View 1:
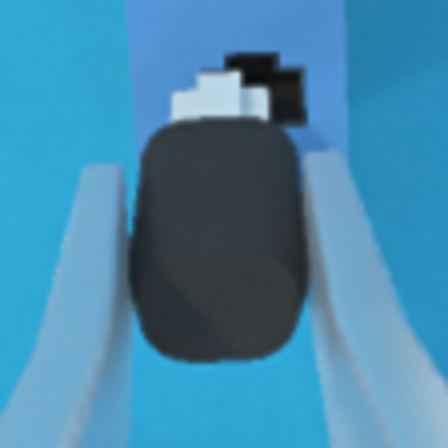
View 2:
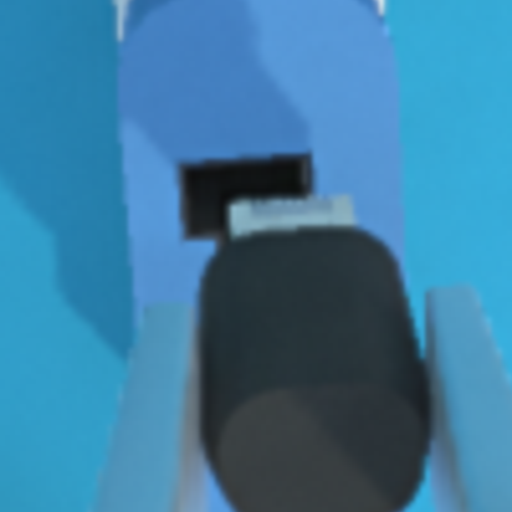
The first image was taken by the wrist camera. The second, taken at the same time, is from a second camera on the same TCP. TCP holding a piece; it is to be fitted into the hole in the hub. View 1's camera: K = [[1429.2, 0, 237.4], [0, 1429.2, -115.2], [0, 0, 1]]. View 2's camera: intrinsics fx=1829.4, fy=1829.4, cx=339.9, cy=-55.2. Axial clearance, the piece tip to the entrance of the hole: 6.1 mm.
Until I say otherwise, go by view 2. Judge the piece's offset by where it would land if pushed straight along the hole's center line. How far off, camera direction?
1.4 mm too far from the camera.
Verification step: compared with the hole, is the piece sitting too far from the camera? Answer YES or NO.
YES
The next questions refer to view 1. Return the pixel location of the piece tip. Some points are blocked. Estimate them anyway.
(221, 112)
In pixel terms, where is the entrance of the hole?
(253, 98)
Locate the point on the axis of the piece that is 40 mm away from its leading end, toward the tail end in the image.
(218, 295)
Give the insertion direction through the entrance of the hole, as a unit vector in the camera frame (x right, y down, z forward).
[0.00, -0.30, 0.95]
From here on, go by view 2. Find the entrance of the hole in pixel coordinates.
(247, 197)
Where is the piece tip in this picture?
(291, 229)
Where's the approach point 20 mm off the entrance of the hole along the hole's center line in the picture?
(254, 284)
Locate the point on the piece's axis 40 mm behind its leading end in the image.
(320, 445)
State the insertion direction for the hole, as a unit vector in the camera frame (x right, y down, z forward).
[-0.08, -0.26, 0.96]
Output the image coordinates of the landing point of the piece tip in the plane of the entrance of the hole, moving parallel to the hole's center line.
(288, 205)
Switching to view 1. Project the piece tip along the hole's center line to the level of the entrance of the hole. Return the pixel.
(221, 91)
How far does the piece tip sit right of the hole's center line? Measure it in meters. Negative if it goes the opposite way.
-0.0041
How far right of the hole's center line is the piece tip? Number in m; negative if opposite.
-0.0041
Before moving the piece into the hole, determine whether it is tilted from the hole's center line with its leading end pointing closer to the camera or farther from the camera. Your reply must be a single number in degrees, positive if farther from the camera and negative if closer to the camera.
0
